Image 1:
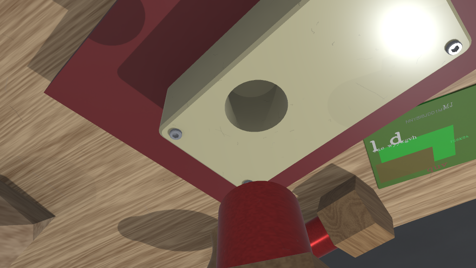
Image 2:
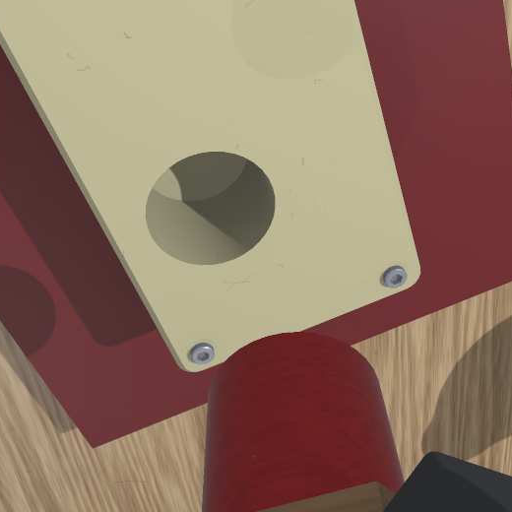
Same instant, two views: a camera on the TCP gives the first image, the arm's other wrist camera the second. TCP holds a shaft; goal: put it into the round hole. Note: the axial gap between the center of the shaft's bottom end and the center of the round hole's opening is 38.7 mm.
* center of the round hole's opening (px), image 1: (256, 107)
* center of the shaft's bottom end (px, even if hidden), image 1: (258, 209)
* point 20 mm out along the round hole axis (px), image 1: (261, 146)
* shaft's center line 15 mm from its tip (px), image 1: (263, 252)
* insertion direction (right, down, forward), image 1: [-0.04, -0.64, 0.77]
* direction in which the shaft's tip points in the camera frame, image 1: [-0.02, -0.47, 0.88]
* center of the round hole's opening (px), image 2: (211, 210)
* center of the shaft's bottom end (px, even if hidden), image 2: (293, 391)
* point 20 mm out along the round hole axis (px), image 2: (233, 280)
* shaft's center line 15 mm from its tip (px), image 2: (302, 483)
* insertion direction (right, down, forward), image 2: [-0.21, -0.52, 0.83]
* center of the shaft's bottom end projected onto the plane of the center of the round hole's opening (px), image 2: (237, 231)
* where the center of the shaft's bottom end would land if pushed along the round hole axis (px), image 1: (249, 121)
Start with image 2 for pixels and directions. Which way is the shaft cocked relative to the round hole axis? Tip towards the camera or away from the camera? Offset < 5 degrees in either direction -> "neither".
away
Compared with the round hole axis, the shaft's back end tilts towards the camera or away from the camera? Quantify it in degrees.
towards, 7 degrees
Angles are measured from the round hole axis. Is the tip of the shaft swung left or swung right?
It's swung right.
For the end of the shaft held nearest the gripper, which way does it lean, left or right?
left
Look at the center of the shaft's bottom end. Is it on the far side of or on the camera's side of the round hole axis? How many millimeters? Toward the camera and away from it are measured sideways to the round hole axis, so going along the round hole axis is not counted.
far side, 5.5 mm
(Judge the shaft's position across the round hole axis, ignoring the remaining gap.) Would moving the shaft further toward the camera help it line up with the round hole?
Yes
